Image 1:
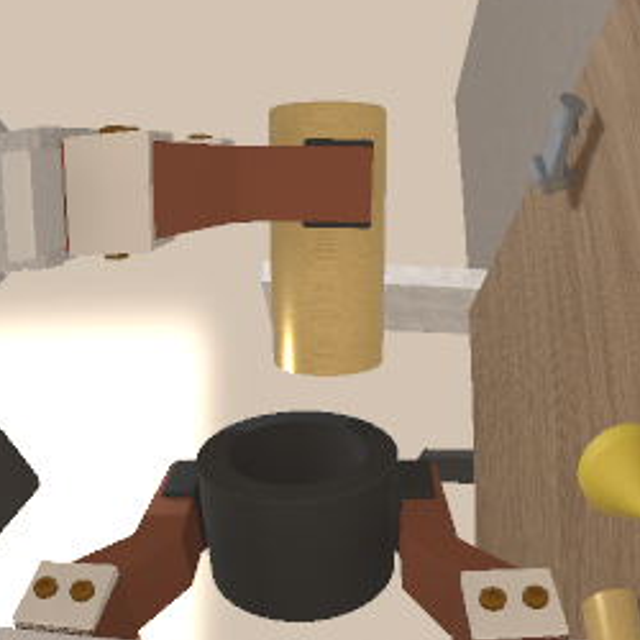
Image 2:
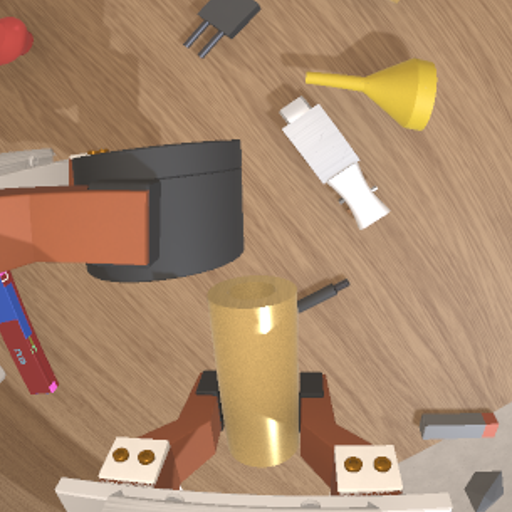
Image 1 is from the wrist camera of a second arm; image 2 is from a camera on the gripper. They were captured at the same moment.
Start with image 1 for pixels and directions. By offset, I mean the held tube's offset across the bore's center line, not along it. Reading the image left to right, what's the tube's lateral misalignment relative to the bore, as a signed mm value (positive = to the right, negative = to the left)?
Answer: +8.2 mm

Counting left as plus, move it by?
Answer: 8.2 mm

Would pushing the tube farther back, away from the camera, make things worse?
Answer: Yes

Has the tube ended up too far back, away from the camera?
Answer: Yes
